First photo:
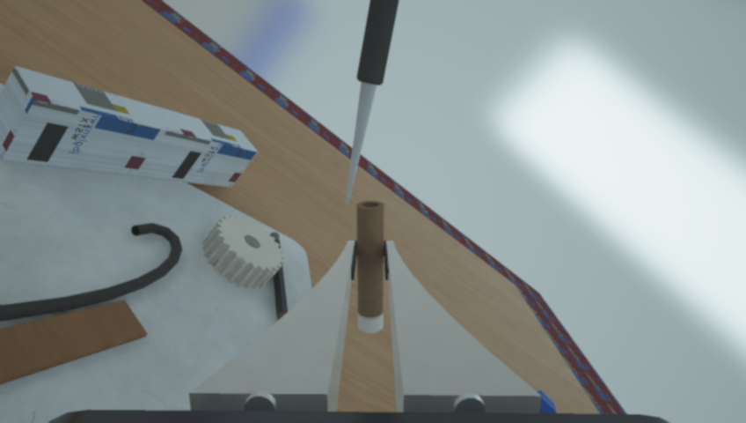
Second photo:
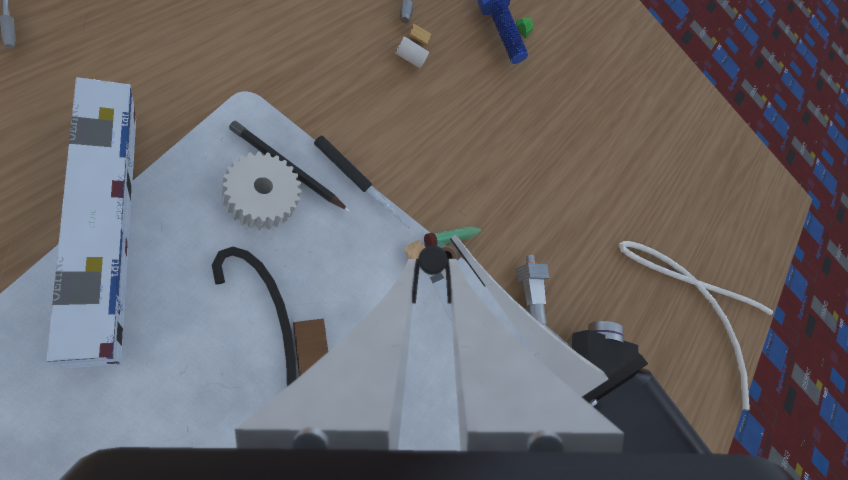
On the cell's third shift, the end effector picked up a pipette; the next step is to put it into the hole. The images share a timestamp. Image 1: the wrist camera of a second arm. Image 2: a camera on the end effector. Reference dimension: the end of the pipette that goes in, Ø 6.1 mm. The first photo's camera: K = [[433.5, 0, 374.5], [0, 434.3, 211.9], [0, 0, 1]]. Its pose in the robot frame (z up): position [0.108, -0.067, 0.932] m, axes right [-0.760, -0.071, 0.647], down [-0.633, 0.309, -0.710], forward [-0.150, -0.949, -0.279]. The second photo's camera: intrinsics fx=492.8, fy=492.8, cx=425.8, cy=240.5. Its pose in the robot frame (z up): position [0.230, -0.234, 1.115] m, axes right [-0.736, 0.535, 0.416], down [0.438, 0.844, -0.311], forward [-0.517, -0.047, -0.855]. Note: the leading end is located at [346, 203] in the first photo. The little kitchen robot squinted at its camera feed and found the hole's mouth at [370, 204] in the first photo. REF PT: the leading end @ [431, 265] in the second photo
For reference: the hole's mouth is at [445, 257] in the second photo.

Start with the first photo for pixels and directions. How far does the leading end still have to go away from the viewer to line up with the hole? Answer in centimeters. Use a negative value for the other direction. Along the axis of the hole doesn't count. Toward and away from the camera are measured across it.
-0.13
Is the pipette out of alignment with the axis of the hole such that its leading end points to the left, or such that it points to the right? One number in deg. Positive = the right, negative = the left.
-11
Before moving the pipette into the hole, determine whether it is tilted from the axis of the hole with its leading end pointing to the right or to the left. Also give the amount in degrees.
left, 11°
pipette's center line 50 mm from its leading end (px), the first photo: [370, 76]
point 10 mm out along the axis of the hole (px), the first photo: [370, 180]
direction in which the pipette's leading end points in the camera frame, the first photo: [-0.19, 0.93, 0.30]
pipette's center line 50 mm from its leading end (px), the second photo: [431, 263]
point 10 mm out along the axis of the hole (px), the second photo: [443, 258]
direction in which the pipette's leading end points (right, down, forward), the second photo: [0.00, 0.07, 1.00]
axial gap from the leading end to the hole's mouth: 0.02 cm
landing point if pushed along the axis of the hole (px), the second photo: [431, 265]
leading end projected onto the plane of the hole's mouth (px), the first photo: [346, 204]
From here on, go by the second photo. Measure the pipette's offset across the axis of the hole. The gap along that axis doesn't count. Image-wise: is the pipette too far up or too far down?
Too far down
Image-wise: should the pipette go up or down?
Up
